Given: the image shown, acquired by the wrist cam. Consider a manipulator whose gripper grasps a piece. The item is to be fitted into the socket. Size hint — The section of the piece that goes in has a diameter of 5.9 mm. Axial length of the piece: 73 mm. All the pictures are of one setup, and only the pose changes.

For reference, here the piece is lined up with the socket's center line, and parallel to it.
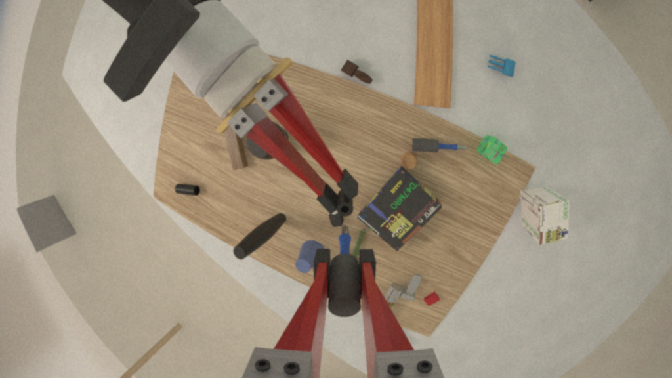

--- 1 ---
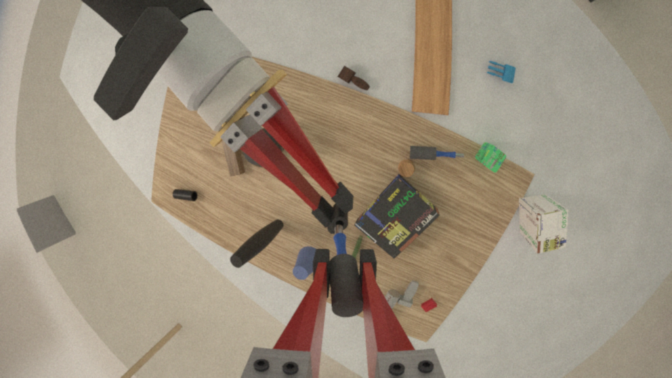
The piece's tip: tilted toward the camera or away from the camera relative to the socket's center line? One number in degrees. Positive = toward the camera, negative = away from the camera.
1

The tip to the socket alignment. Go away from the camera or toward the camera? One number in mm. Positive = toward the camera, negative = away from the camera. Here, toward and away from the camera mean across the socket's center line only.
-10

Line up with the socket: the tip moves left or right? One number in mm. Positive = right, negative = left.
1
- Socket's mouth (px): (339, 223)

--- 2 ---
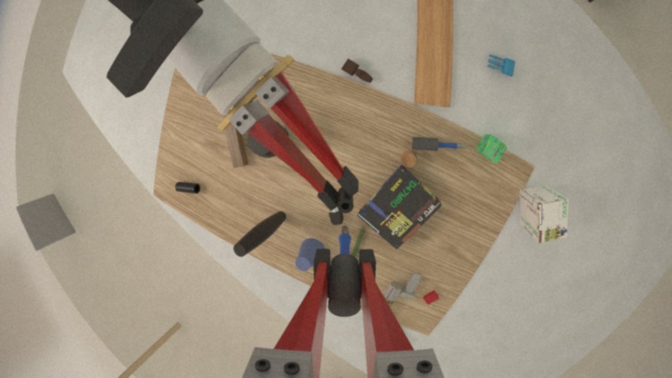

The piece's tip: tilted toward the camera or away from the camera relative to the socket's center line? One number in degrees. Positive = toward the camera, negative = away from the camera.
0

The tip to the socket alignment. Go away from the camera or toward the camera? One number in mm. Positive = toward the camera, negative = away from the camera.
2

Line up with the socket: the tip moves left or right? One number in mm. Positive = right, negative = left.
0
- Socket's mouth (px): (345, 206)

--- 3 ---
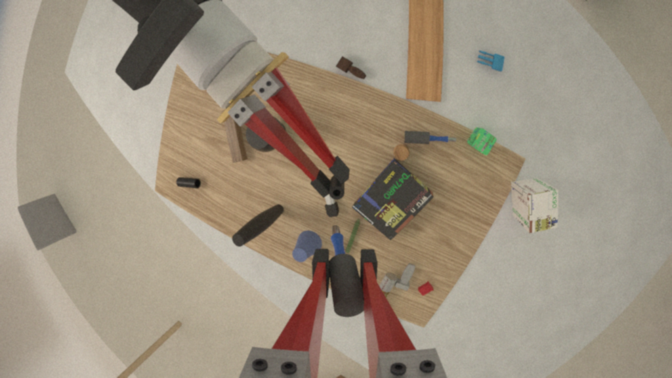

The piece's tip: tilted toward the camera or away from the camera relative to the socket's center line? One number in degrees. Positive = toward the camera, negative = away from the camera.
1

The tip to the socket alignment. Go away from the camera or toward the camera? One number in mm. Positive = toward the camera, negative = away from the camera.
4

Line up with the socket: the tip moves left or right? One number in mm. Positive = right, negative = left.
0
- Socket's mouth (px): (336, 193)

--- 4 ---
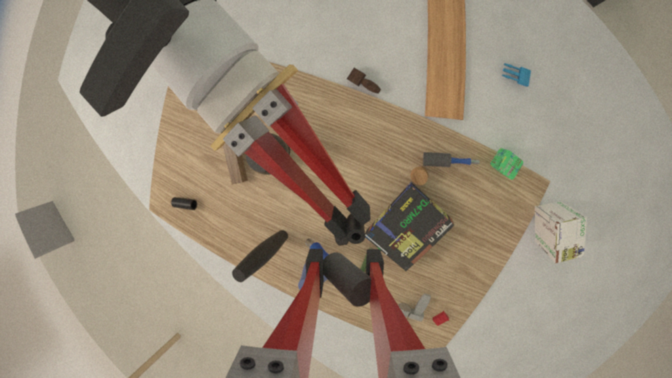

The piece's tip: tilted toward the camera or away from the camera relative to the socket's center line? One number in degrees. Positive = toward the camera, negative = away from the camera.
-13

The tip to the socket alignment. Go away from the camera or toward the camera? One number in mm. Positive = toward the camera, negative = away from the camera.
6

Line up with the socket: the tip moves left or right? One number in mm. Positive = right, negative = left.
34
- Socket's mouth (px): (356, 236)

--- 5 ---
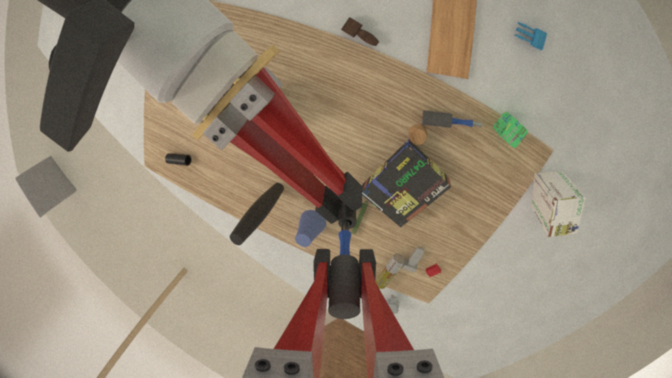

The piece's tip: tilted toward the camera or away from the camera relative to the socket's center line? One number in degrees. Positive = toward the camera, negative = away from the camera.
-8

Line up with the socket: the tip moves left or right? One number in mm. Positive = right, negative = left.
2
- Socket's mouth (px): (347, 223)

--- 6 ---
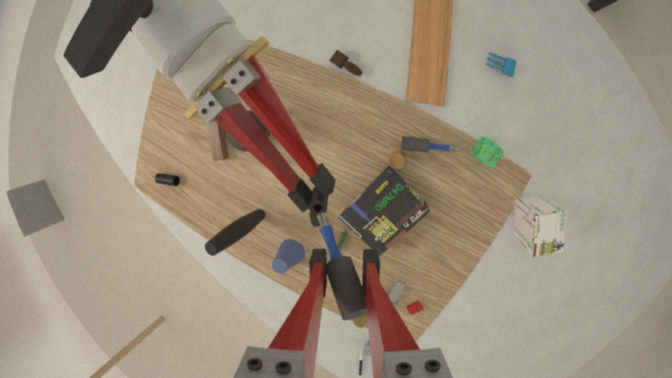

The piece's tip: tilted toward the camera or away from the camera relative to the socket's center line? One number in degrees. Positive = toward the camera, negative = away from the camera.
19

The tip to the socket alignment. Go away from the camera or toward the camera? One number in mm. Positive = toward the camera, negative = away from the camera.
-1

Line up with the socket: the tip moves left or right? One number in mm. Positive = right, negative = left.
-3
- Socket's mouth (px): (317, 208)

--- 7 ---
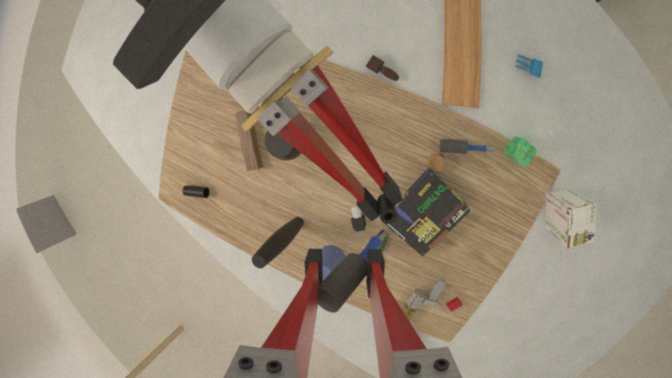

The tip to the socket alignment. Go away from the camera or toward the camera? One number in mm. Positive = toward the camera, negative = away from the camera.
5

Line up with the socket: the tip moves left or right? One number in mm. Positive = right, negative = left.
6
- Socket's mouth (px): (388, 216)
